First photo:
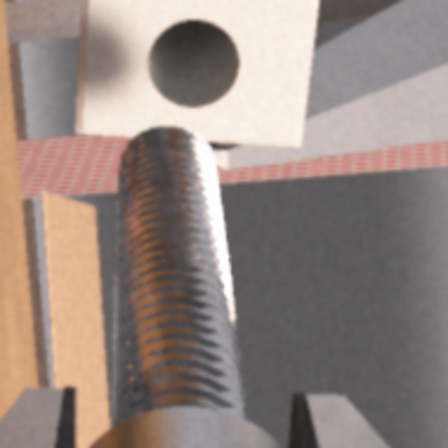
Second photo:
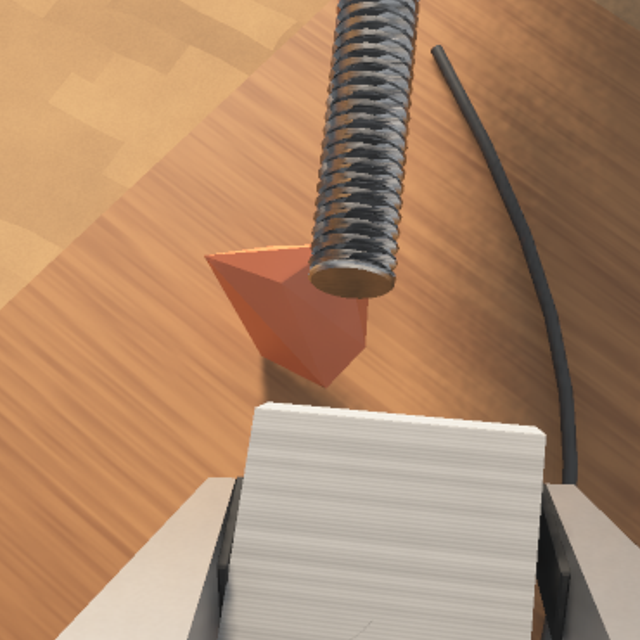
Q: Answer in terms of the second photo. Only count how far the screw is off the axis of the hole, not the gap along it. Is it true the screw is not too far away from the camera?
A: No
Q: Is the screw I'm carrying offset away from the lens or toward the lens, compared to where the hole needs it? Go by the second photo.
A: It's offset away from the lens.
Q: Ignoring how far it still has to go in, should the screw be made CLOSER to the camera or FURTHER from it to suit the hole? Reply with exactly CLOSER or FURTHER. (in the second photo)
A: CLOSER
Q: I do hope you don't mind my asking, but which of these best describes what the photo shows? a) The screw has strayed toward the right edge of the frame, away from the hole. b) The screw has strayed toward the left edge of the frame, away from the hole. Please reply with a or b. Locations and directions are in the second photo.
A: b
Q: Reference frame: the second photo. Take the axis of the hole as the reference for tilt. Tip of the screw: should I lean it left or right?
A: Left.
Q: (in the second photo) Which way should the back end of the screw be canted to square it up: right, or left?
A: It should be canted right.
